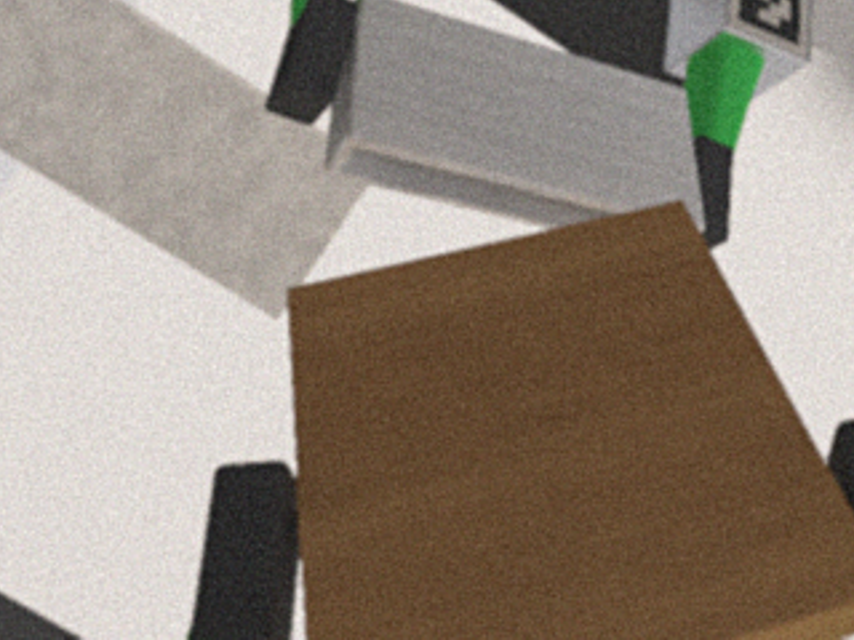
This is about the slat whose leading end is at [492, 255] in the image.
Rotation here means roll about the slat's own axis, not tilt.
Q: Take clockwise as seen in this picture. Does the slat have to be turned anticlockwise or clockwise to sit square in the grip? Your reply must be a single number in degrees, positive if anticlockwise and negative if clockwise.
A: -2.0
